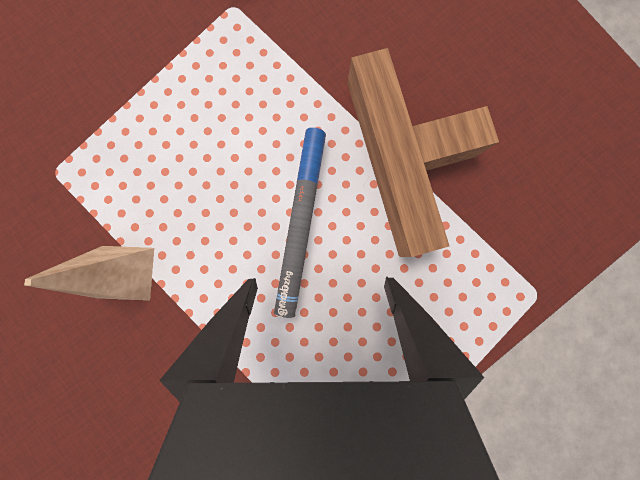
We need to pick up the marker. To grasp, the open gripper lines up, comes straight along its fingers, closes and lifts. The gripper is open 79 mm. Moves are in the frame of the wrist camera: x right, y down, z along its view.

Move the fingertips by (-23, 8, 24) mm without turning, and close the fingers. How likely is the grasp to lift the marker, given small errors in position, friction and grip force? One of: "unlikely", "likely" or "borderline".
borderline

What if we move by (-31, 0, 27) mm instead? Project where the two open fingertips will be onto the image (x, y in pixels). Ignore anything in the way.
(224, 276) and (332, 275)

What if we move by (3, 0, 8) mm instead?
(264, 280) and (385, 279)

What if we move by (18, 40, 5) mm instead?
(286, 343) and (410, 342)
